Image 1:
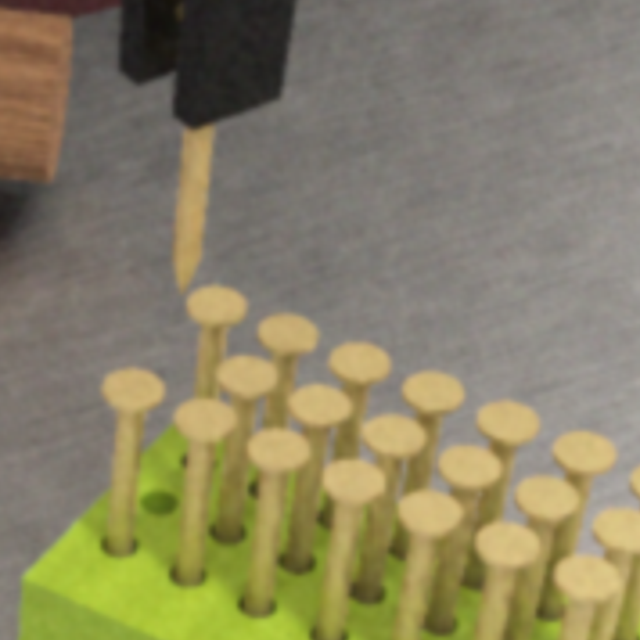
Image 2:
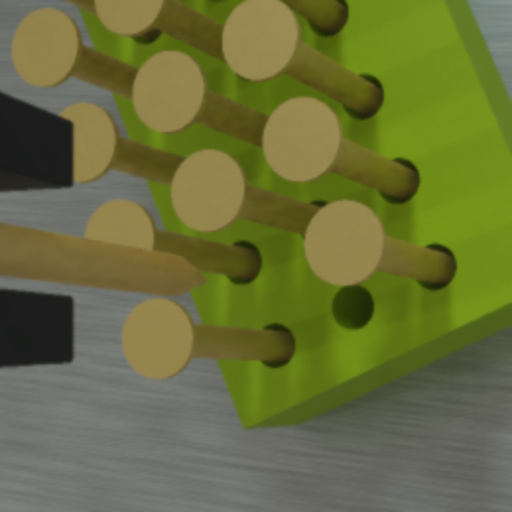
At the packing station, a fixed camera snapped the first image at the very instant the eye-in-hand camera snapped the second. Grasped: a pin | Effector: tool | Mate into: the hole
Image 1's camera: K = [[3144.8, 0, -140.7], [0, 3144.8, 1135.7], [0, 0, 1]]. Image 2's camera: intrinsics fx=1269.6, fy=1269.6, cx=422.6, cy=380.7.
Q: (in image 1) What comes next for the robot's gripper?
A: It's lined up and straight, so slide it straight in.

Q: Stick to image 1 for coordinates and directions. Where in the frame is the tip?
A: (182, 292)

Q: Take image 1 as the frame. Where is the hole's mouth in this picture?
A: (159, 503)

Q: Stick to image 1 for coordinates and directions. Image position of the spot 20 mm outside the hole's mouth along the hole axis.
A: (169, 407)

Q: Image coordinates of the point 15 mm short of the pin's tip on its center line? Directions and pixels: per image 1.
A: (190, 211)

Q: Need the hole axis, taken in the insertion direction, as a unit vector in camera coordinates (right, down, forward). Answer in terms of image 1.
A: [-0.01, 0.63, 0.78]

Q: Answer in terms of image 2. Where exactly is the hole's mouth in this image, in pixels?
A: (352, 307)

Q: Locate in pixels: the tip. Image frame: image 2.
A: (204, 280)

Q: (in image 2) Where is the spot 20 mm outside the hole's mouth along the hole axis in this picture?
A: (292, 298)

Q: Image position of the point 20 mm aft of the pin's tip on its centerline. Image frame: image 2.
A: (99, 264)

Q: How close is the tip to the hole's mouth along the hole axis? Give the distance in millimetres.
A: 43 mm

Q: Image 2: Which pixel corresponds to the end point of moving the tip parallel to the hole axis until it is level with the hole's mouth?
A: (354, 303)

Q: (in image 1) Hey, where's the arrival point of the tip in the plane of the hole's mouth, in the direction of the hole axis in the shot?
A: (160, 505)
